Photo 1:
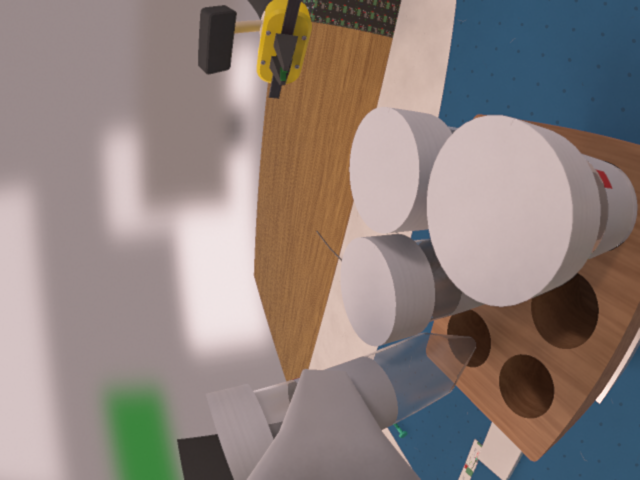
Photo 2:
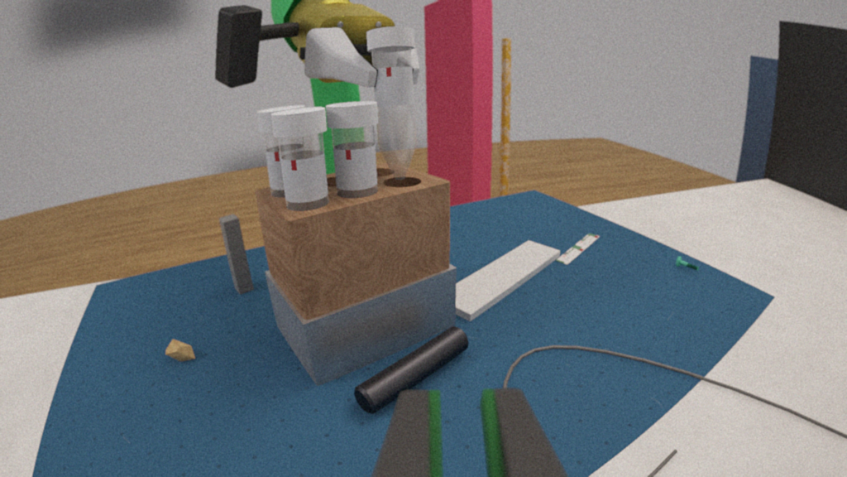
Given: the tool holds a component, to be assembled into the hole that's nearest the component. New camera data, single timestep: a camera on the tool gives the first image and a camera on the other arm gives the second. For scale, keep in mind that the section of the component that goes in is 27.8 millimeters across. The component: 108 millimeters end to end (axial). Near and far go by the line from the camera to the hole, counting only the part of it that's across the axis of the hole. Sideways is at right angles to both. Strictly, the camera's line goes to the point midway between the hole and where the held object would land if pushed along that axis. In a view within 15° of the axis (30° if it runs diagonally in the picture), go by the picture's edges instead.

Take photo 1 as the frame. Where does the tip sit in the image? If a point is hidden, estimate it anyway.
x=470, y=343
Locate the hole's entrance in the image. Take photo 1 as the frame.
x=467, y=338
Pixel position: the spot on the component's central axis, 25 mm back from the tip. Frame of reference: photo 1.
x=431, y=364
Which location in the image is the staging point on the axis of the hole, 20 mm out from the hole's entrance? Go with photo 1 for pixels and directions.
x=435, y=350
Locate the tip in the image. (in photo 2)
x=399, y=178
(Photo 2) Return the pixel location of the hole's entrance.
x=402, y=181
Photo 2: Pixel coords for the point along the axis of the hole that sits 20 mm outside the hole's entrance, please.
x=401, y=155
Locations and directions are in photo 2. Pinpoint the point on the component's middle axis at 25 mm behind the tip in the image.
x=397, y=144
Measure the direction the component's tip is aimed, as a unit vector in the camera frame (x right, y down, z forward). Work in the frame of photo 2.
[0.06, 0.95, 0.32]
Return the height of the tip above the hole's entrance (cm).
0.16
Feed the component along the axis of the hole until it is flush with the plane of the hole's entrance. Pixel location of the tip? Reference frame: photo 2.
x=399, y=180
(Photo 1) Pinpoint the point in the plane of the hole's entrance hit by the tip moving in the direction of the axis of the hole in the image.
x=472, y=343
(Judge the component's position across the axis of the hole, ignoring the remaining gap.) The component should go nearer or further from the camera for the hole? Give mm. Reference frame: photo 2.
Nearer, 3.1 mm.
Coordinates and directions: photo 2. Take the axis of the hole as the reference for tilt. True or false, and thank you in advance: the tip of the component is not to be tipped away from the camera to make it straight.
False
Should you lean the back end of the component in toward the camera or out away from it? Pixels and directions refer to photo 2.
toward
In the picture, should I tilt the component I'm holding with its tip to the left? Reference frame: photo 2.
Yes
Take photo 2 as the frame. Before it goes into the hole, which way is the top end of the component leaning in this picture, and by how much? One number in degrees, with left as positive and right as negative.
2°
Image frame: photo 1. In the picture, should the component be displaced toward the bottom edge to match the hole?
No
